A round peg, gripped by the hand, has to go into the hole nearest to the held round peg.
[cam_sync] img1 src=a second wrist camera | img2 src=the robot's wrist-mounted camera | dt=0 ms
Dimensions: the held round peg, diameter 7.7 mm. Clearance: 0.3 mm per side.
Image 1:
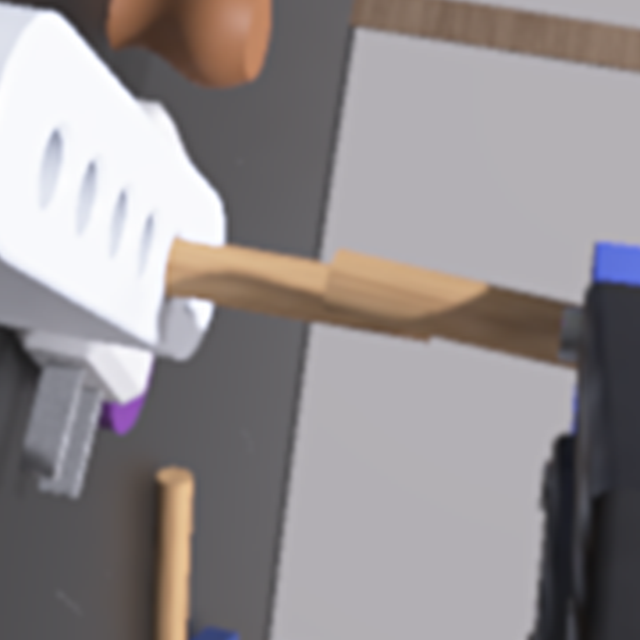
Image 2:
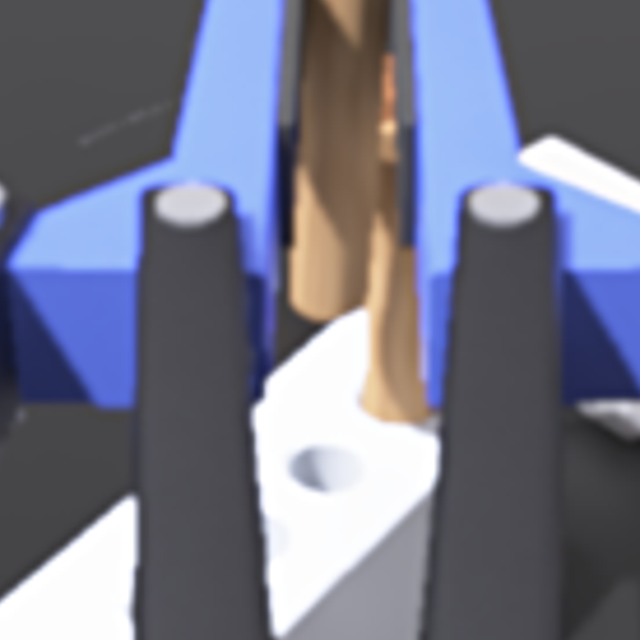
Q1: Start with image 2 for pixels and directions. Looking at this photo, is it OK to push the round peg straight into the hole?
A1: No. Tilt the round peg's rear end 4° away from the camera, pivoting on its tip. Then guide it straight in.
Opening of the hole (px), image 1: [149, 247]
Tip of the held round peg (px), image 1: [333, 280]
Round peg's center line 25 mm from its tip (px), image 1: [540, 328]
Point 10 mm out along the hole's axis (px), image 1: [229, 261]
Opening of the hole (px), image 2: [327, 463]
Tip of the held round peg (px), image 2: [330, 294]
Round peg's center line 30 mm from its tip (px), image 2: [344, 50]
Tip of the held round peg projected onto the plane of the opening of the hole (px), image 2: [327, 462]
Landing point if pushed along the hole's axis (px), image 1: [149, 246]
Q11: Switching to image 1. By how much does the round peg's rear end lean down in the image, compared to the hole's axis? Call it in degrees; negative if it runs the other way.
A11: 4
